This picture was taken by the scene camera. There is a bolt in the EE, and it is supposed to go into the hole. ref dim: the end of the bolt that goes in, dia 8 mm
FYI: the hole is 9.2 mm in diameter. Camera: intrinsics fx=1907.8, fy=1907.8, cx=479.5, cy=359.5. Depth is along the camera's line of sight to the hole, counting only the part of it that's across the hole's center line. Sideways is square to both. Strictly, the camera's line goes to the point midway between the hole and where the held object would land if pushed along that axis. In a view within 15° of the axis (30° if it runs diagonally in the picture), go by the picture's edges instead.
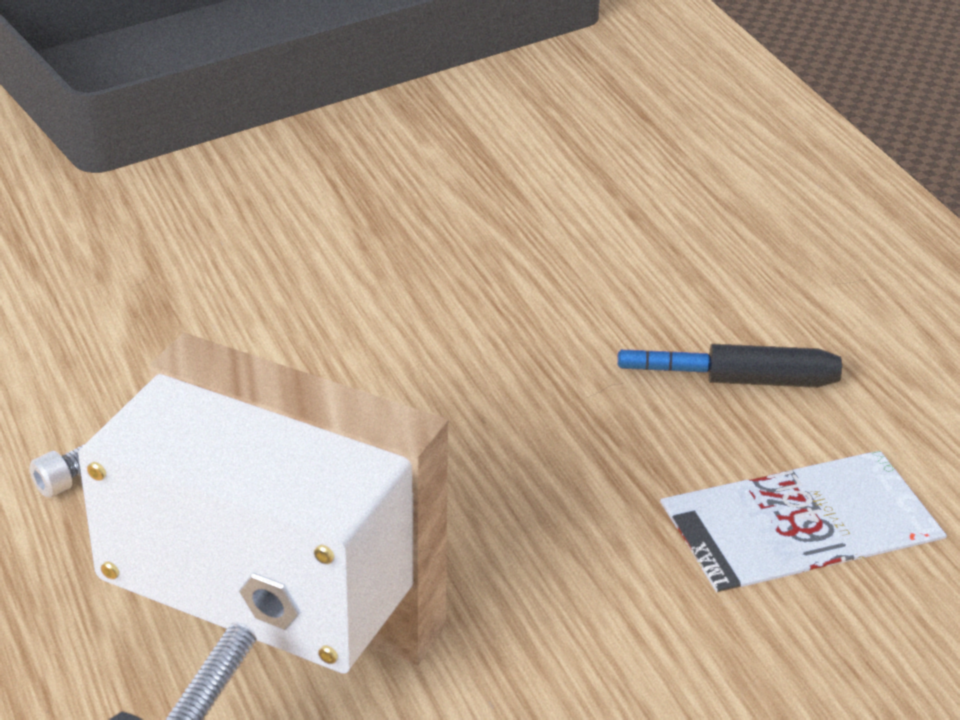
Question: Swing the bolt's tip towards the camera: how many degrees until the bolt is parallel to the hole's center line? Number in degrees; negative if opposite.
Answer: -11
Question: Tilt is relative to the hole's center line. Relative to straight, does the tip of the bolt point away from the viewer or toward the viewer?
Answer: toward
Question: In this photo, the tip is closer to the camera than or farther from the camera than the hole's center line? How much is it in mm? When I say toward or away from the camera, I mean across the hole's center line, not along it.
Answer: 1.6 mm farther
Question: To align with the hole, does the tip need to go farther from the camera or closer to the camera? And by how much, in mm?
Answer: 1.6 mm closer
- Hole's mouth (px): [268, 603]
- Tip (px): [244, 631]
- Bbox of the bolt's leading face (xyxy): [231, 621, 257, 641]
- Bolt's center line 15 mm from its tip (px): [212, 679]
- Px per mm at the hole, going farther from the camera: 2.4
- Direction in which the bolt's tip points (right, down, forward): [0.45, -0.69, 0.57]
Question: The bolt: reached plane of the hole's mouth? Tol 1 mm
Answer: No
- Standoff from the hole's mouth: 9.8 mm
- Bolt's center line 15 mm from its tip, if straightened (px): [211, 671]
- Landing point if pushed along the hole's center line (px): [265, 606]
